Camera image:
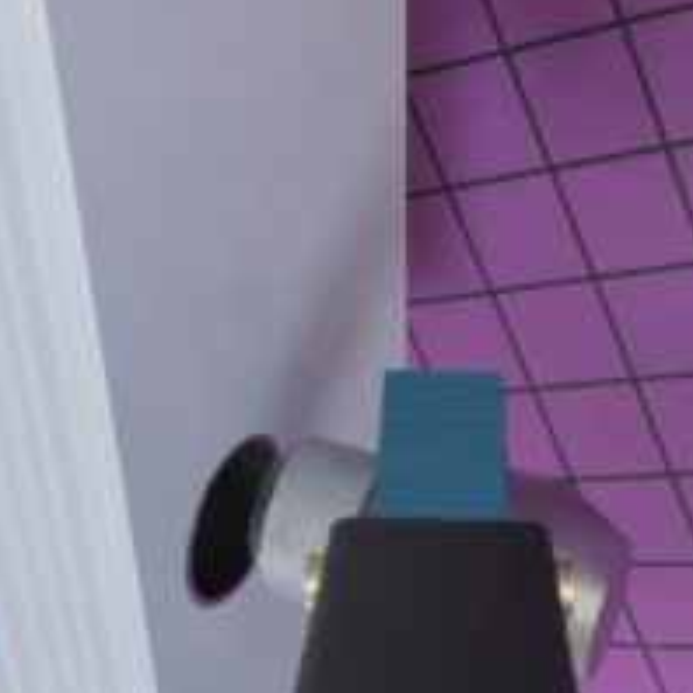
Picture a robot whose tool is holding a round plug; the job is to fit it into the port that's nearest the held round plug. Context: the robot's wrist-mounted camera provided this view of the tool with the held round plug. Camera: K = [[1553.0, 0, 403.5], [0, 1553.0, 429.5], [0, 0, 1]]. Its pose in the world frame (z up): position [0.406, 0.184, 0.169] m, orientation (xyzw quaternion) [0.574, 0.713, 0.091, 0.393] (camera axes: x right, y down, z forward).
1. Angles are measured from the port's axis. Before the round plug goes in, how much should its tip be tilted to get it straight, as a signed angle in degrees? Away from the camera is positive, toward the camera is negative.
+3°
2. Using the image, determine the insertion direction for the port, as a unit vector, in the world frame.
[0.04, -1.00, 0.00]
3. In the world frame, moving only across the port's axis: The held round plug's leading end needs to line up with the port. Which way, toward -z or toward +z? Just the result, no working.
+z
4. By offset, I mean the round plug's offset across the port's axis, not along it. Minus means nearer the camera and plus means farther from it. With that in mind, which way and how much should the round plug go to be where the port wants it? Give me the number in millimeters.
-2 mm
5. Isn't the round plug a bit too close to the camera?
No
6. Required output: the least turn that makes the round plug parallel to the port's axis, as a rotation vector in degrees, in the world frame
[4, 0, 0]
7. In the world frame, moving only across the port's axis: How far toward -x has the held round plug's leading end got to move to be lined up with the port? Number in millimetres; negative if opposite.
-1
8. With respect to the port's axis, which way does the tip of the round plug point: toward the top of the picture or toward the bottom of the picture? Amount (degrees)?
2° down
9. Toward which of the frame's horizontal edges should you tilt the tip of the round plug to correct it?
Toward the top edge
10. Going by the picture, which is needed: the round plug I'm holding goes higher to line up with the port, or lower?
lower
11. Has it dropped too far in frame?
No
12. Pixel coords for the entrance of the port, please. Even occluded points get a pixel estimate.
(235,521)
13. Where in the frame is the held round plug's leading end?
(275,506)
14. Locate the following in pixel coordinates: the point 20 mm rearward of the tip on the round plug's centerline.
(451,562)
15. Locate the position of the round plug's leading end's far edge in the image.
(293,514)
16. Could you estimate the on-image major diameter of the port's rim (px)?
166
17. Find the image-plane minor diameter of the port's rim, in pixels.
70
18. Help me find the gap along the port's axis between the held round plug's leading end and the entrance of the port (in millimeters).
3
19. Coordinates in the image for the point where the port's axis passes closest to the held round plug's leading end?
(260,530)
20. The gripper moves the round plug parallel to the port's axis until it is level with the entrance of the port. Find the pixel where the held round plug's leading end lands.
(251,497)
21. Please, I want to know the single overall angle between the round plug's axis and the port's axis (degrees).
4
